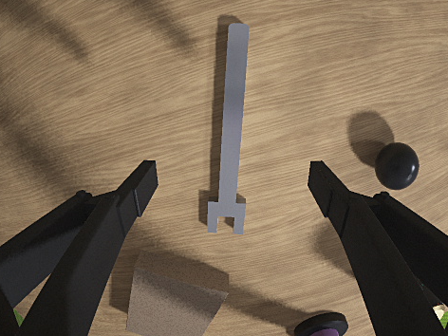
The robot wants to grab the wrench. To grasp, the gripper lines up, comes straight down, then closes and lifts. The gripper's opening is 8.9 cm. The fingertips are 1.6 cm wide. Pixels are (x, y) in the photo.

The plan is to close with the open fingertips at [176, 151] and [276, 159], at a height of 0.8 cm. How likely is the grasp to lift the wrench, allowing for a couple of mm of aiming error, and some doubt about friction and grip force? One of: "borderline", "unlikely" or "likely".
borderline
